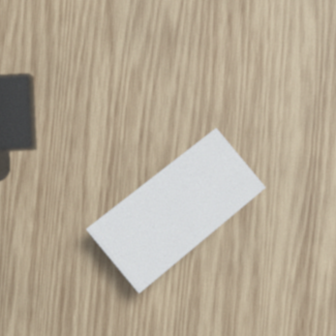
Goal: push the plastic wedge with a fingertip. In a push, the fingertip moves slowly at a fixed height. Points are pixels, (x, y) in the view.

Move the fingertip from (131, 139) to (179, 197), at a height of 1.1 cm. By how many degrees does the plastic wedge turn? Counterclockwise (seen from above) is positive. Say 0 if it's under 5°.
-33
